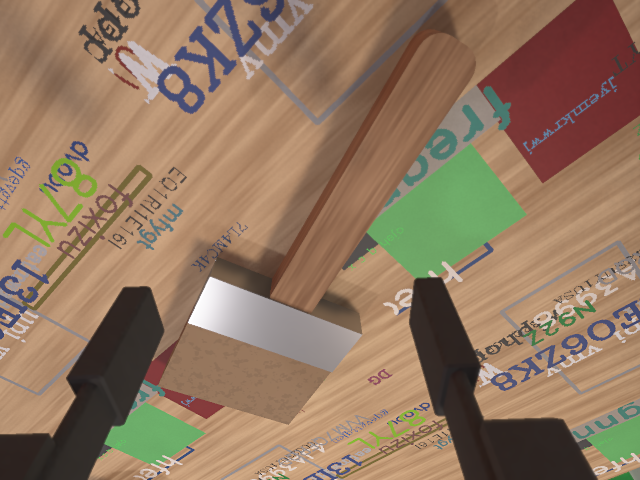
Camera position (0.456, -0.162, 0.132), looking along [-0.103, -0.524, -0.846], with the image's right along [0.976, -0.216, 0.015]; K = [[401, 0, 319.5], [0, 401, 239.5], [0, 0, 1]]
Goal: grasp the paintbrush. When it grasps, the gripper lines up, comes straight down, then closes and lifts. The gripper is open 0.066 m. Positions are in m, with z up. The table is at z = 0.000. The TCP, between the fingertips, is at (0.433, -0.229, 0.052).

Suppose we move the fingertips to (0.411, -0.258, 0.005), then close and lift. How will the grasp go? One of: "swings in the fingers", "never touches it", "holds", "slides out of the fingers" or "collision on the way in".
holds
